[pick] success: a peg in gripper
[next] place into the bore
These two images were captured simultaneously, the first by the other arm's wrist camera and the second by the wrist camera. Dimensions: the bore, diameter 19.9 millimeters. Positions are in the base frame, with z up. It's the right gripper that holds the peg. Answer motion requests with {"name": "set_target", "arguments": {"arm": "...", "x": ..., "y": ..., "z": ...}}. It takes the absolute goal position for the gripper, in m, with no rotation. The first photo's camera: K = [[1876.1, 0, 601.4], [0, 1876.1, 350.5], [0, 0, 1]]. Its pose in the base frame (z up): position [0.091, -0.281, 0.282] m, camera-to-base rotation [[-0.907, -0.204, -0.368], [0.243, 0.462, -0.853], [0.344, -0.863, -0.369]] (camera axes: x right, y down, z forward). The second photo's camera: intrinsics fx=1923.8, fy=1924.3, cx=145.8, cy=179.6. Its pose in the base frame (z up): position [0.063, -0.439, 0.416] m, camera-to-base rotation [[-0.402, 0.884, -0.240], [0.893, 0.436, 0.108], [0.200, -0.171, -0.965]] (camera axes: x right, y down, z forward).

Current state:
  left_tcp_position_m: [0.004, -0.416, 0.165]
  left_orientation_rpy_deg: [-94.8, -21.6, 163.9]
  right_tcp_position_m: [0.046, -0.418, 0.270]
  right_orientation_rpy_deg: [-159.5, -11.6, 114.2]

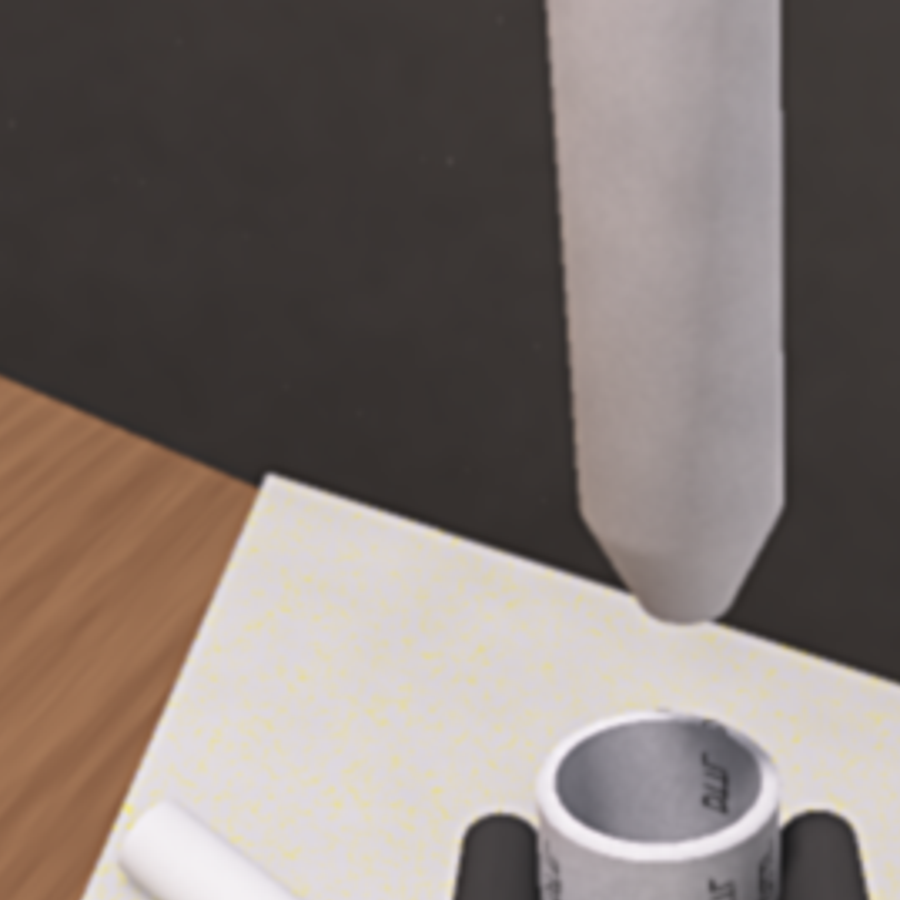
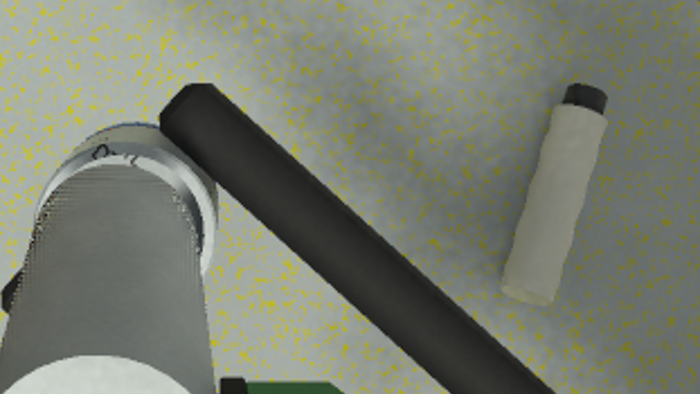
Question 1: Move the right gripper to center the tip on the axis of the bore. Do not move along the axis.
{"name": "set_target", "arguments": {"arm": "right", "x": 0.049, "y": -0.416, "z": 0.269}}
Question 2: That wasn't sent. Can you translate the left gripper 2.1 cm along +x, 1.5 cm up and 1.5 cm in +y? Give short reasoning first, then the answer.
Now at [0.004, -0.416, 0.165]
Move by [0.021, 0.015, 0.015]
x: 0.004 + 0.021 = 0.025
y: -0.416 + 0.015 = -0.401
z: 0.165 + 0.015 = 0.180
So: {"name": "set_target", "arguments": {"arm": "left", "x": 0.025, "y": -0.401, "z": 0.180}}
